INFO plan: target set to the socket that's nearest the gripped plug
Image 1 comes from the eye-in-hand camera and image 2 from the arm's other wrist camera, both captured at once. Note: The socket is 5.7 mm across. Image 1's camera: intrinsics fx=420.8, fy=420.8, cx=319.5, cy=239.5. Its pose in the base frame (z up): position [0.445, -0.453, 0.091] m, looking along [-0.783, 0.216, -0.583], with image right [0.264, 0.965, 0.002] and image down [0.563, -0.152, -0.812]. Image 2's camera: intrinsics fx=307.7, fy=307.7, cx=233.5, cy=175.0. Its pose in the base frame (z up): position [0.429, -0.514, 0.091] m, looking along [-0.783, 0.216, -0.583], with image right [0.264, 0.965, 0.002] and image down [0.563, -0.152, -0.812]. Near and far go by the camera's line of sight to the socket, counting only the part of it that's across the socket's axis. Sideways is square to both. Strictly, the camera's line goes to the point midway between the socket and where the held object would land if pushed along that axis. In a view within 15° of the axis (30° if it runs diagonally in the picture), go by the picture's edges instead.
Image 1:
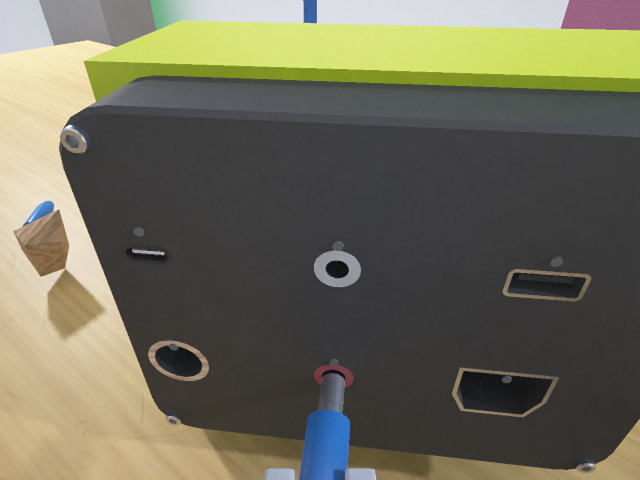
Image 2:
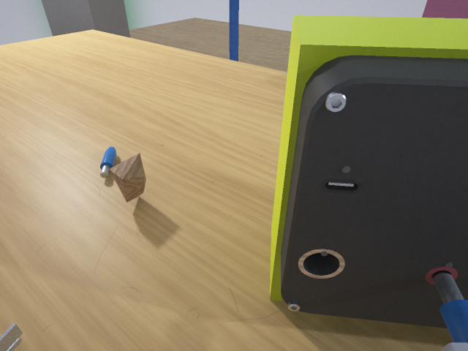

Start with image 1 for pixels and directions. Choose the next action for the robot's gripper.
It's lined up and straight, so push it straight in.
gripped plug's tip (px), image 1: [333, 378]
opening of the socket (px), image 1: [333, 377]
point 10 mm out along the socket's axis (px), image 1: [329, 416]
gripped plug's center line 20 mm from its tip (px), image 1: [324, 464]
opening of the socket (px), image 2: [441, 275]
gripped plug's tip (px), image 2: [441, 276]
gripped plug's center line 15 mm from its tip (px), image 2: [463, 321]
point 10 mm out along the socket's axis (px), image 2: [455, 304]
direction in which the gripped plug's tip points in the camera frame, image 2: [0.12, -0.59, 0.80]
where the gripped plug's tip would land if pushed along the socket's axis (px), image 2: [441, 275]
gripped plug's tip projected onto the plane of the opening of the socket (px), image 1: [333, 377]
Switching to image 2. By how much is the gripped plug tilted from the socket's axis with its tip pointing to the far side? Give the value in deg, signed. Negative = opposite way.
-1
